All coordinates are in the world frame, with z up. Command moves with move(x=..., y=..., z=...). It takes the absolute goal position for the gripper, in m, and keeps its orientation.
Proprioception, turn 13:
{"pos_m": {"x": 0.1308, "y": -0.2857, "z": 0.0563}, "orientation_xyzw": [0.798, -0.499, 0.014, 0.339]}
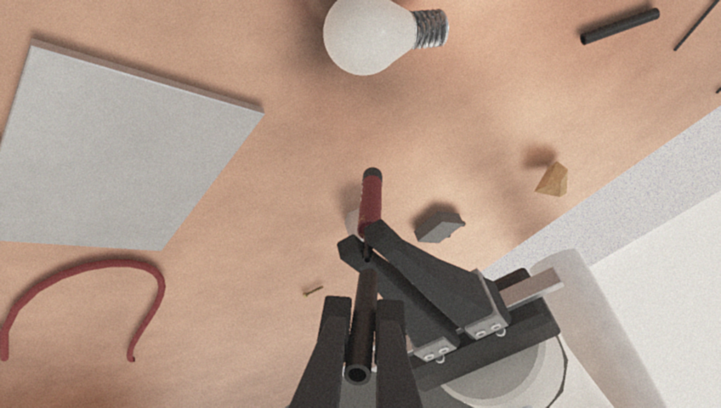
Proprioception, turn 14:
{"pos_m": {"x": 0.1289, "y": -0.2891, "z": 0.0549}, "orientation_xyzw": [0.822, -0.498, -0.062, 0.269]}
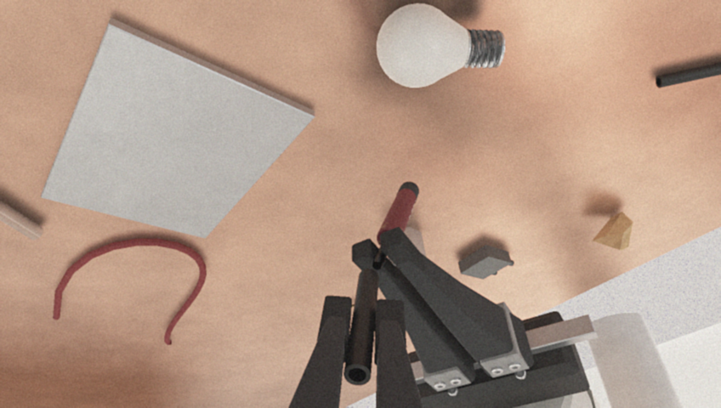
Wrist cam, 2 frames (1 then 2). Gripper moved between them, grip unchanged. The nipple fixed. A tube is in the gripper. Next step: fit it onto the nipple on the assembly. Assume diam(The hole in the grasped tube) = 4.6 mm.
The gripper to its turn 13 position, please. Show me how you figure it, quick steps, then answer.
Now at {"x": 0.1289, "y": -0.2891, "z": 0.0549}
Move by {"x": 0.0019, "y": 0.0034, "z": 0.0014}
x: 0.1289 + 0.0019 = 0.1308
y: -0.2891 + 0.0034 = -0.2857
z: 0.0549 + 0.0014 = 0.0563
Answer: move(x=0.1308, y=-0.2857, z=0.0563)
